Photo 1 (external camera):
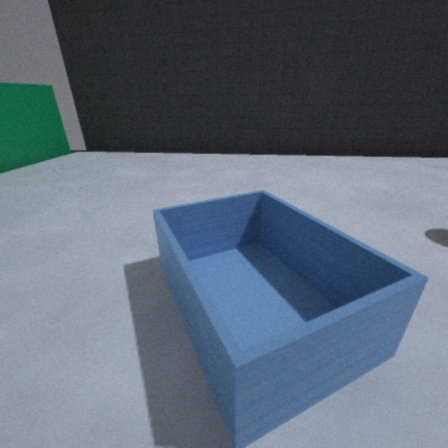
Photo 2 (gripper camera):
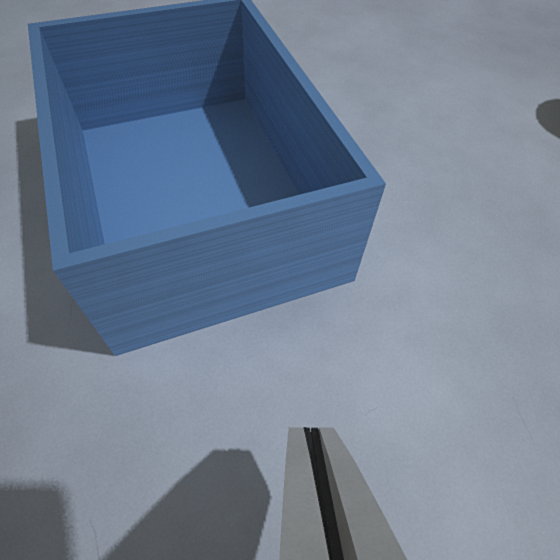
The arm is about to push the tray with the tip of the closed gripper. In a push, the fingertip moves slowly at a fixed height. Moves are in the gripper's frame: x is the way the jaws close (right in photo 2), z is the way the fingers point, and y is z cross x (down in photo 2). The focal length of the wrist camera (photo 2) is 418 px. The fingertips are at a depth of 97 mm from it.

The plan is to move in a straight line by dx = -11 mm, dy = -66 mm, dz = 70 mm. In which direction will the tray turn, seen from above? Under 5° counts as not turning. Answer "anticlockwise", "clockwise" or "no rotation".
anticlockwise

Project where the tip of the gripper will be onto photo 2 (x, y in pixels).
(268, 171)

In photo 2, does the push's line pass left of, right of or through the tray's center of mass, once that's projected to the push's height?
Right of it

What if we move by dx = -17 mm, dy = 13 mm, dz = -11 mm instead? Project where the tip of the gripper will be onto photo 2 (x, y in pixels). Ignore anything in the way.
(231, 542)
